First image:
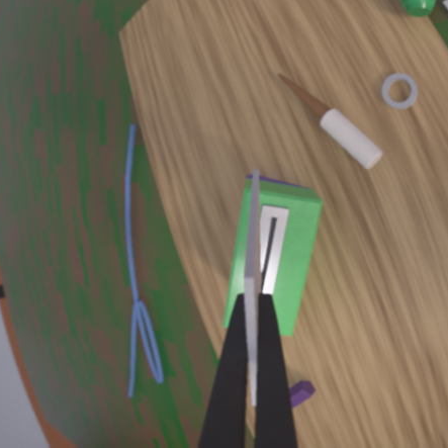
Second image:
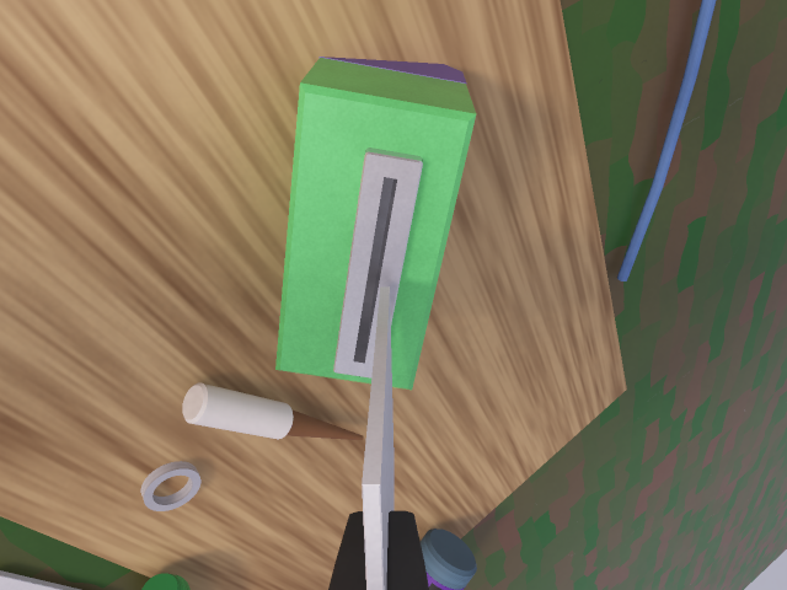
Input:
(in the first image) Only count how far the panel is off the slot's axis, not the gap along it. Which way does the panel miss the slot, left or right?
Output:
left
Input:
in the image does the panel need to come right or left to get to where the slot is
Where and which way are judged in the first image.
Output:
right
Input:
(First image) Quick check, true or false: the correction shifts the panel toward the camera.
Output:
False
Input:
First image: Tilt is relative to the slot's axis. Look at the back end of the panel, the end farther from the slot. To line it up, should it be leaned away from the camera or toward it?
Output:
Toward it
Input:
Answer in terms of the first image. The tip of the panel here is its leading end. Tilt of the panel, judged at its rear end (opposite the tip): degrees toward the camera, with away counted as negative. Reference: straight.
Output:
-11.3°
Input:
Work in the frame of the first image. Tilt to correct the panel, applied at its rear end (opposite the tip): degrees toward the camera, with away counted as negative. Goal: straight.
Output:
11.3°
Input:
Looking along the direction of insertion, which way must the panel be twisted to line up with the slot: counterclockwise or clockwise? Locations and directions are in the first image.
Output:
clockwise
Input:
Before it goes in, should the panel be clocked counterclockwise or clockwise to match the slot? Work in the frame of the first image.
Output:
clockwise
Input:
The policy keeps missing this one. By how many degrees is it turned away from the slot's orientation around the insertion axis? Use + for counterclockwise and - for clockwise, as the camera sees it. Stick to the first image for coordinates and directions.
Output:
10.9°
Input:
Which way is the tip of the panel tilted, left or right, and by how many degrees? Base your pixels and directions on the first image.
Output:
Right, 1.7 degrees
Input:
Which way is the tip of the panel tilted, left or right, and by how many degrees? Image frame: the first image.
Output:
Right, 1.7 degrees
